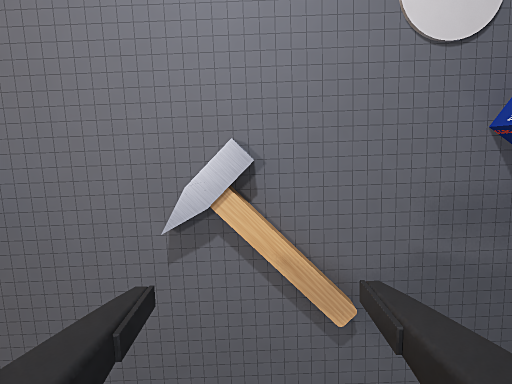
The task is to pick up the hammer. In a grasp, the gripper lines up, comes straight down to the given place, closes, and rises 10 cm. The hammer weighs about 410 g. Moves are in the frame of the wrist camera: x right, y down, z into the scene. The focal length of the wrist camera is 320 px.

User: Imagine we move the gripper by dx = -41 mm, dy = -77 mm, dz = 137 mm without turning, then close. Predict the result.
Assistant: A finger catches its edge, and pushes it aside.
